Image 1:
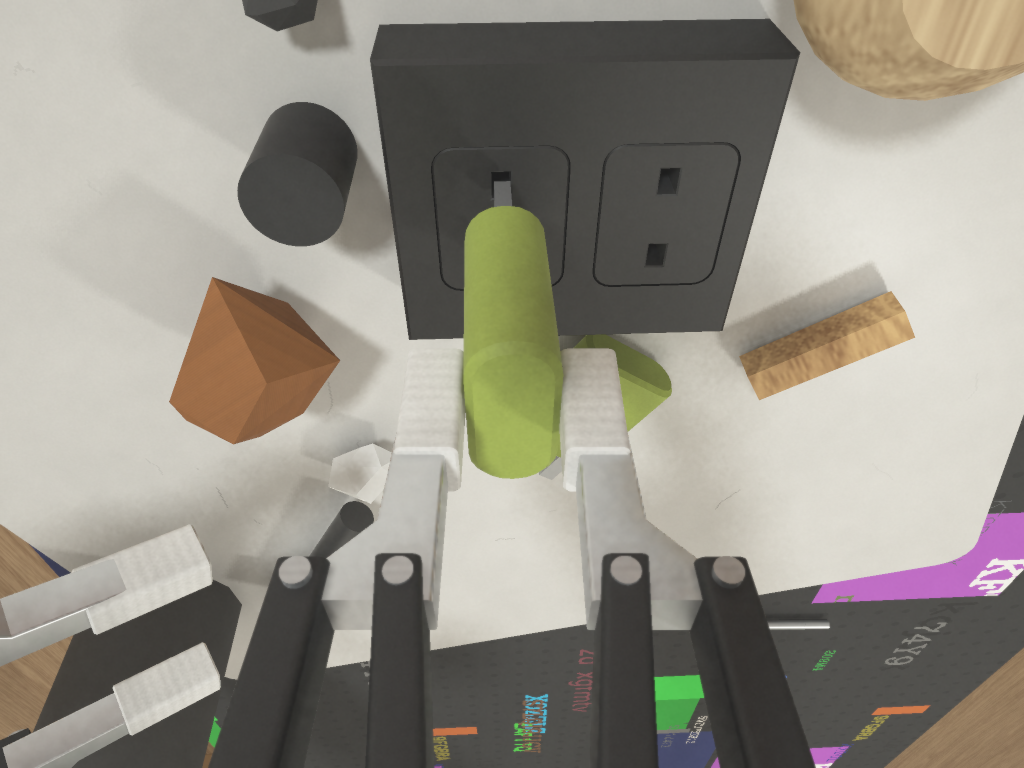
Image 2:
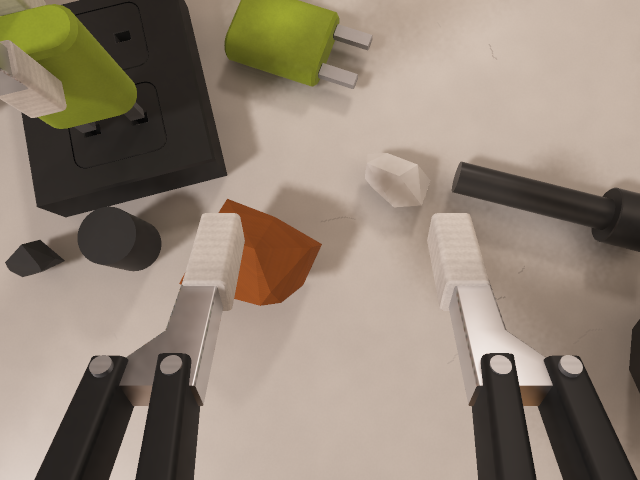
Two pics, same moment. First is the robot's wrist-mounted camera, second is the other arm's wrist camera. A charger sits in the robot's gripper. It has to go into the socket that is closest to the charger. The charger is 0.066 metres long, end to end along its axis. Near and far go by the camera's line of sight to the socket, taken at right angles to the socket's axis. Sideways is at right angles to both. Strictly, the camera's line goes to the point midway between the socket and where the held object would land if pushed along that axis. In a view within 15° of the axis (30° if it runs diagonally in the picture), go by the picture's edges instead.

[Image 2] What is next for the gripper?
It's lined up and straight, so push it straight in.
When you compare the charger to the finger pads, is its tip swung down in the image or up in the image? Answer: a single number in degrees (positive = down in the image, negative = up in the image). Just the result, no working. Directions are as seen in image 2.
2
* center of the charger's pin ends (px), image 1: x=502, y=230
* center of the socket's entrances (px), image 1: x=501, y=224
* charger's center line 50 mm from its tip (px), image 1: x=510, y=363
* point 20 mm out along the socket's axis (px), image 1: x=504, y=269
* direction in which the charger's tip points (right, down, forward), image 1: [-0.04, -0.71, 0.70]
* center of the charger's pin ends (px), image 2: x=113, y=121
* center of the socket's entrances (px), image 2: x=115, y=124
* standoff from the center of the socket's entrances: 2.5 mm
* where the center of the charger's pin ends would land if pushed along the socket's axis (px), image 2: x=116, y=123
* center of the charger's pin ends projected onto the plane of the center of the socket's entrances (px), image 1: x=502, y=224
